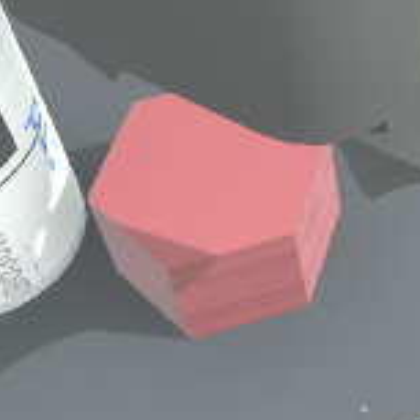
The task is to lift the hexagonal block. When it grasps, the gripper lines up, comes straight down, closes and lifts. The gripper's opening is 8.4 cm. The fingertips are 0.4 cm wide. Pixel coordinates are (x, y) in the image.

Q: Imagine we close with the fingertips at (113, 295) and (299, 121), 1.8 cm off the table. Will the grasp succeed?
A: Yes.
